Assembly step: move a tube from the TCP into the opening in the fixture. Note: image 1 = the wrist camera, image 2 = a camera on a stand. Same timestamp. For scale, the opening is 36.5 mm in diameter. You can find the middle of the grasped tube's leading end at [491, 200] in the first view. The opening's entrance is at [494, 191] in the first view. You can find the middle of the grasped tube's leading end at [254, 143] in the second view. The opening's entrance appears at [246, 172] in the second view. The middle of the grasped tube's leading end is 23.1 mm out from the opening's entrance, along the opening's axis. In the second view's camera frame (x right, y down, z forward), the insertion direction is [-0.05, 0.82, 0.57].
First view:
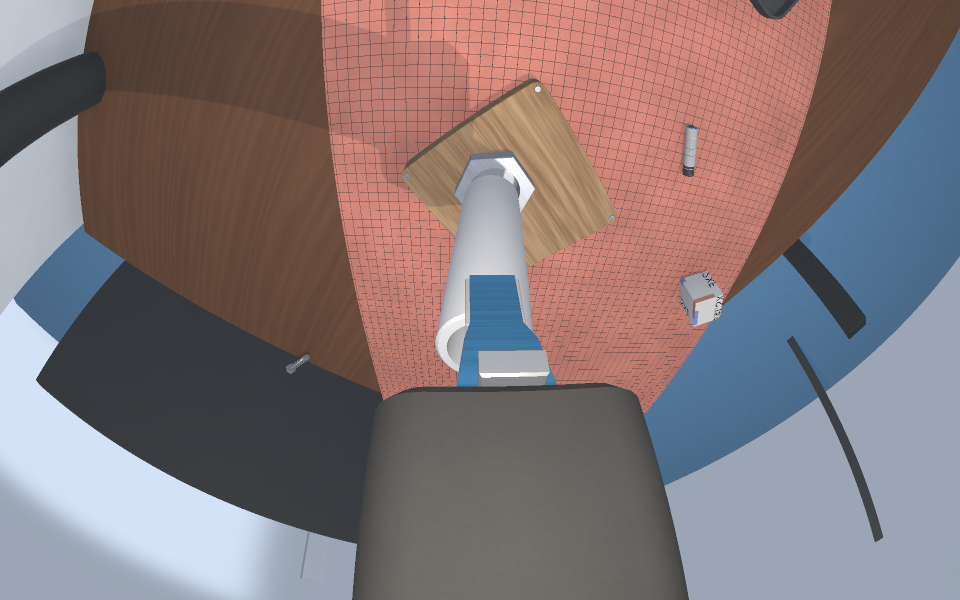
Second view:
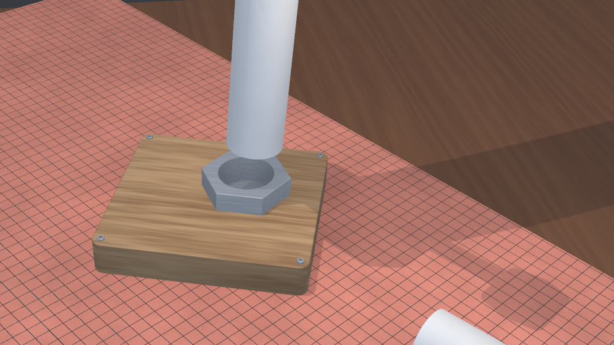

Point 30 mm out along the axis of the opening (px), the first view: [496, 210]
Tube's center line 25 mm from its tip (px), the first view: [490, 217]
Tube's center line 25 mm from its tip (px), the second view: [257, 109]
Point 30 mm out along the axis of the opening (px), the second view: [246, 133]
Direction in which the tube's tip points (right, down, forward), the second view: [-0.10, 0.82, 0.57]
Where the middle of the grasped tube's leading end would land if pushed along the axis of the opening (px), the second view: [254, 173]
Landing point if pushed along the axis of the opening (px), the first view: [490, 186]

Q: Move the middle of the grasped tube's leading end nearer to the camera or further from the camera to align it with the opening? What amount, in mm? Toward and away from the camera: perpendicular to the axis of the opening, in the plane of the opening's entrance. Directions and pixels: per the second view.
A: 0.5 mm further

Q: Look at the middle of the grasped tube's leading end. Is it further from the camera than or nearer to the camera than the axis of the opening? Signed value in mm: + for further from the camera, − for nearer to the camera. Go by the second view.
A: -0.5

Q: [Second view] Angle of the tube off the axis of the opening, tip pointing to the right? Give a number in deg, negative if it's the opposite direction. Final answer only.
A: -3

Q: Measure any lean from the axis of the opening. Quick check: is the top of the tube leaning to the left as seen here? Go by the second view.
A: No.

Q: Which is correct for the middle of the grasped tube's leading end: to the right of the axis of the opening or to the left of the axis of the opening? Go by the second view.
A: Right

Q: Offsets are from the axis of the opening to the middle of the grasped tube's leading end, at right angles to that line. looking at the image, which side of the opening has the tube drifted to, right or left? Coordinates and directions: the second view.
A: right

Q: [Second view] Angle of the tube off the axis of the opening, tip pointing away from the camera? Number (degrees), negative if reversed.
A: 0

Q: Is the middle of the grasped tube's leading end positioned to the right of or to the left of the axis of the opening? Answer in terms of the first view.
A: Left

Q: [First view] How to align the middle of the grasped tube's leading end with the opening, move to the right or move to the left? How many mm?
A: 2.9 mm right
